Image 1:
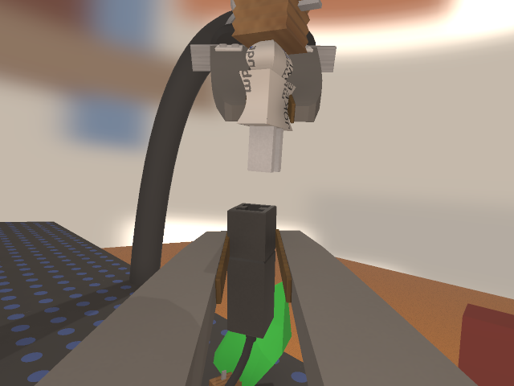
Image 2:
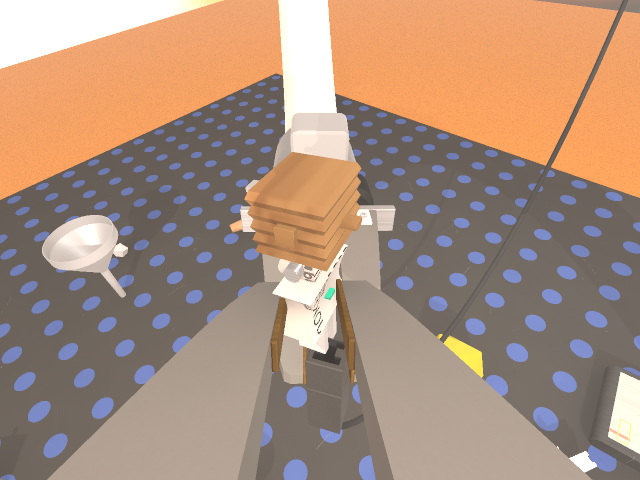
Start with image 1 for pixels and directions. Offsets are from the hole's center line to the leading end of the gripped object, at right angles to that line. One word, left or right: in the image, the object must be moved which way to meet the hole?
left
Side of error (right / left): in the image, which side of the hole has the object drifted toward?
Right
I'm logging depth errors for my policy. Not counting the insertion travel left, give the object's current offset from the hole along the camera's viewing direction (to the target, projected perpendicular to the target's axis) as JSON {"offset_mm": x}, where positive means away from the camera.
{"offset_mm": 4.9}
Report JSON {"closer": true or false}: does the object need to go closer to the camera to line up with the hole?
{"closer": true}
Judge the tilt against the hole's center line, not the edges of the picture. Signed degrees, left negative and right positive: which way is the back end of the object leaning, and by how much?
+2°
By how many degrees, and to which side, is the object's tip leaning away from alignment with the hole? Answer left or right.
2 degrees, left
